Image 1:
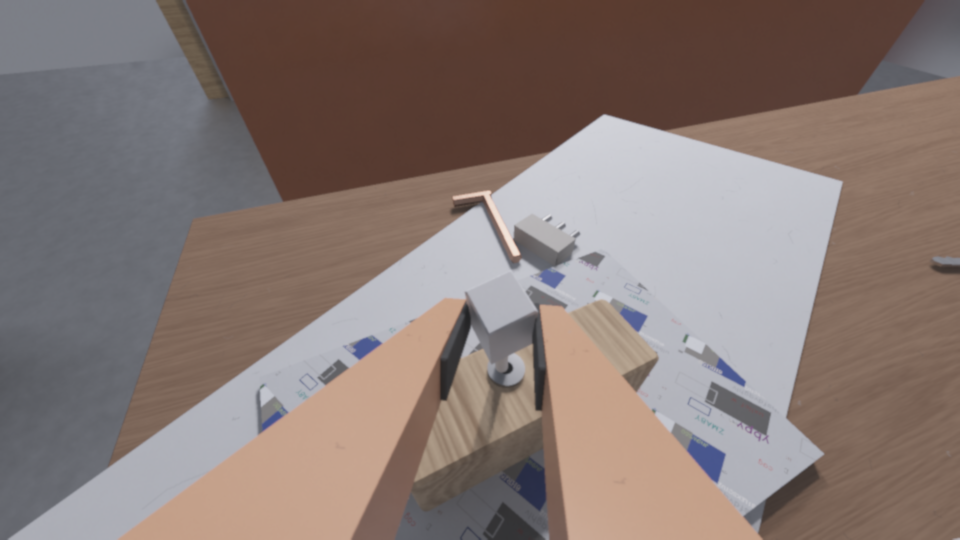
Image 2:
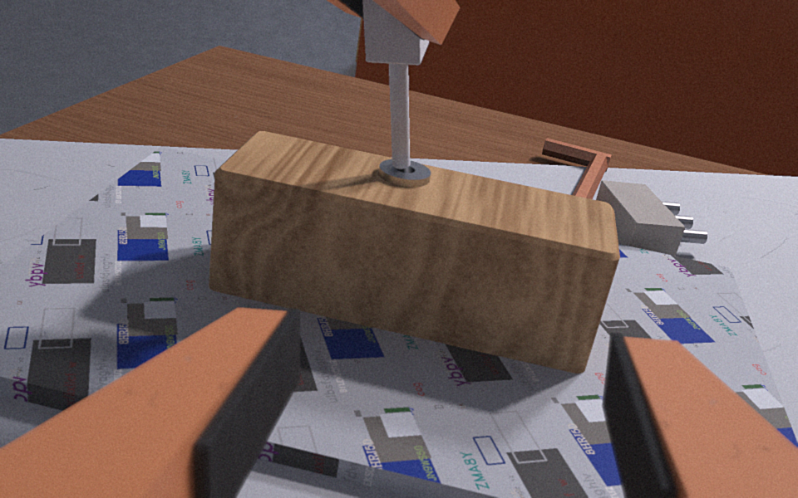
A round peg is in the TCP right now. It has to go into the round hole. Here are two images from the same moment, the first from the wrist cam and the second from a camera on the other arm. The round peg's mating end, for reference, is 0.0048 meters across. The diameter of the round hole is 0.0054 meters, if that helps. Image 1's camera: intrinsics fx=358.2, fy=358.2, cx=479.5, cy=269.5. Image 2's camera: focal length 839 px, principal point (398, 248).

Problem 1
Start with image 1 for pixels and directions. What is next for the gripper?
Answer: Swing the round peg's upper end 13° to the far side, pivoting on its tip. Shift the round peg 2 mm right. Then slide it straight in.
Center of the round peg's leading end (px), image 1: (501, 365)
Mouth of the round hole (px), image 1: (506, 367)
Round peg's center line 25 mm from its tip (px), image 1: (501, 343)
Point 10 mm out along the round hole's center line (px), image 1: (507, 353)
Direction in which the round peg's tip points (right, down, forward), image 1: [0.06, 0.52, 0.85]
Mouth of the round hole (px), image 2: (405, 169)
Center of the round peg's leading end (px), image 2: (401, 164)
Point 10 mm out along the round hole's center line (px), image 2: (411, 134)
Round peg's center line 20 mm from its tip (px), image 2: (399, 96)
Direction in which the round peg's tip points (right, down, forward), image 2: [0.02, 0.81, 0.59]
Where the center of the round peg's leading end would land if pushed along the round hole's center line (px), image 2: (400, 166)
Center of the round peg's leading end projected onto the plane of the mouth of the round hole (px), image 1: (501, 366)
